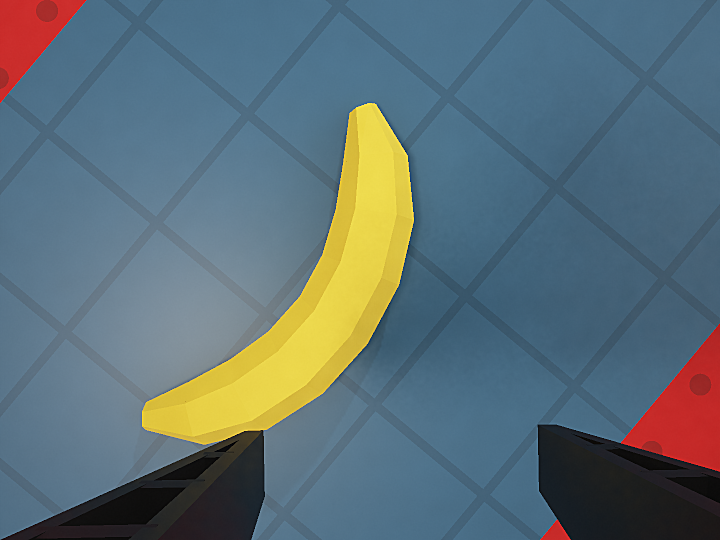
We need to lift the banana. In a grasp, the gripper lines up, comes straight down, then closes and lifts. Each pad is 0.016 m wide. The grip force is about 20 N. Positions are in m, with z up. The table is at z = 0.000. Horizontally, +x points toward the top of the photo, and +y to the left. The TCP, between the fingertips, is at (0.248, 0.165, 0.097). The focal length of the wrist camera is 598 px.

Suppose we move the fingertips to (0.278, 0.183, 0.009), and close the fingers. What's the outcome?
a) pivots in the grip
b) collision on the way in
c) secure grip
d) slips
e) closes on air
c

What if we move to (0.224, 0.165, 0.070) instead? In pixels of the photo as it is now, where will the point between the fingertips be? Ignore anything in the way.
(394, 513)

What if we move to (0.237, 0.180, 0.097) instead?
(337, 505)

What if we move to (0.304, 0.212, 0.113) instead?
(181, 217)

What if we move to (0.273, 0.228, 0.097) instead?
(134, 355)
